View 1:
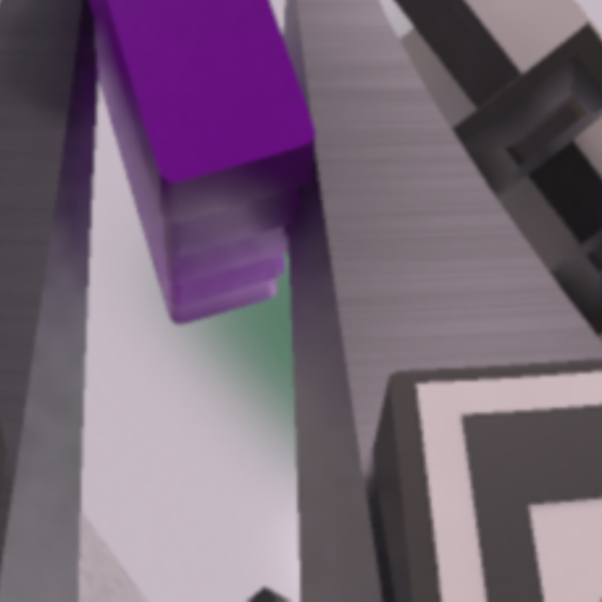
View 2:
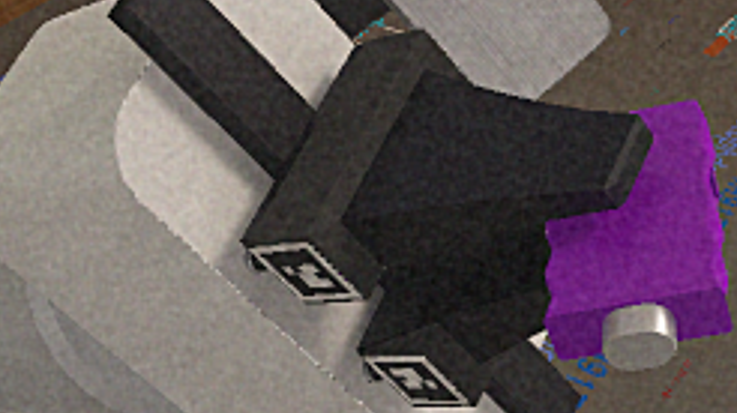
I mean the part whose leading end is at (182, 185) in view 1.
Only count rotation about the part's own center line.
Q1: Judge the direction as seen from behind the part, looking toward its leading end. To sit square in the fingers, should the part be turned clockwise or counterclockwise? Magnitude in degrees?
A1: Clockwise, 16.7°
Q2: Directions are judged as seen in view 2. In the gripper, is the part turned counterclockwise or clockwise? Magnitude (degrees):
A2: Clockwise, 16.7°
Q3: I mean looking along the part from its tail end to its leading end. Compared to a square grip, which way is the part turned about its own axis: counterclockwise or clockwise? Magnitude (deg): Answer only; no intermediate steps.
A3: Counterclockwise, 16.7°
